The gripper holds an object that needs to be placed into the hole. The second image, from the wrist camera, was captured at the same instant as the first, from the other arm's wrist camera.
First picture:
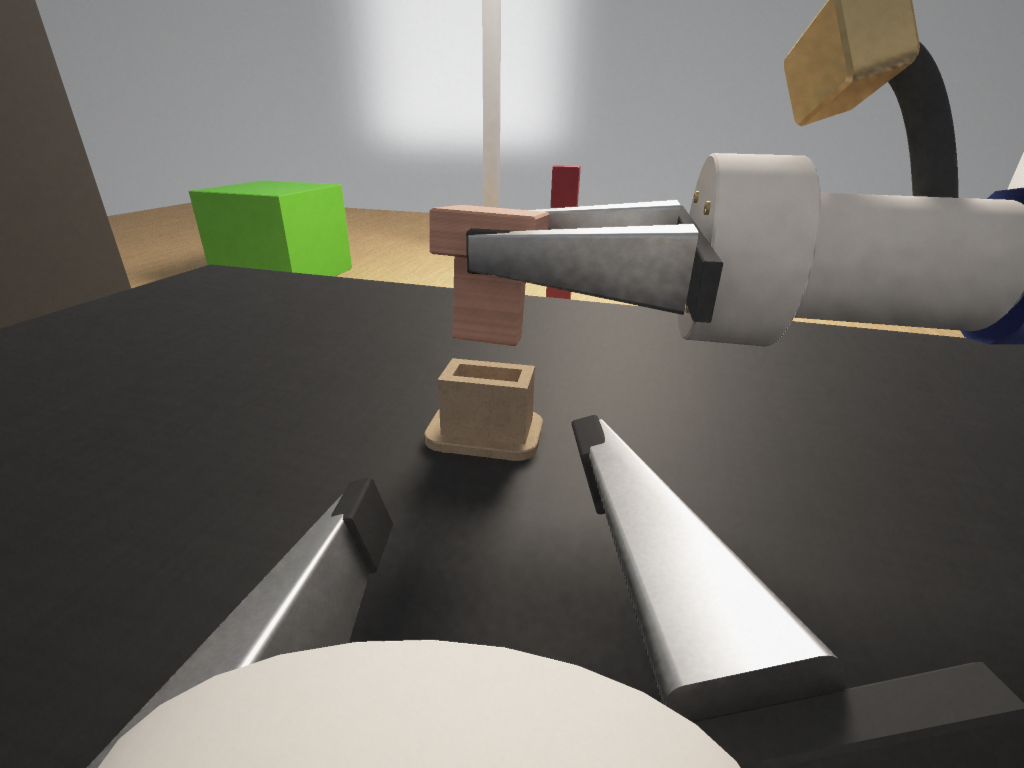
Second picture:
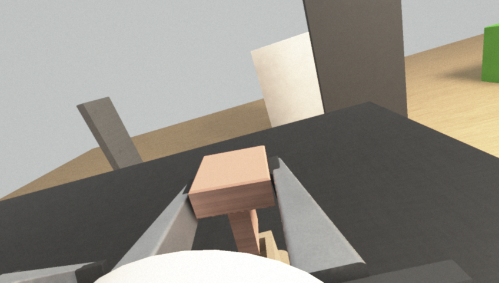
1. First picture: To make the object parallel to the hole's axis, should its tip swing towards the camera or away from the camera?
away
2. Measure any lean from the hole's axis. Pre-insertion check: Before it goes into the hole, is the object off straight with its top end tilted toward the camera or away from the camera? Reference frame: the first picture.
Its top end is tilted 5.3° away from the camera.
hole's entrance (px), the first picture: (487, 372)
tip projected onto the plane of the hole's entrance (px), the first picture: (487, 372)
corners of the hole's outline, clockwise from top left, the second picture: (248, 241), (264, 237), (269, 274), (248, 279)
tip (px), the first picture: (487, 339)
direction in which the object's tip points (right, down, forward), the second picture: [0.19, 0.91, 0.37]
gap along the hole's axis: 18.0 mm
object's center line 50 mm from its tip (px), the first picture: (492, 232)
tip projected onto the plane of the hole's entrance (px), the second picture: (257, 256)
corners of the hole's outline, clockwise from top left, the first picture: (459, 363), (522, 369), (517, 382), (452, 375)
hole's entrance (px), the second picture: (257, 256)
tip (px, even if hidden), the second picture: (249, 237)
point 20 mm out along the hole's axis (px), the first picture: (487, 335)
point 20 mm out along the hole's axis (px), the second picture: (249, 235)
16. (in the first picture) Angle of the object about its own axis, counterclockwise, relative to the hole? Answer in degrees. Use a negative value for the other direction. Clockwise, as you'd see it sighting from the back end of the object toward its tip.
-1.0
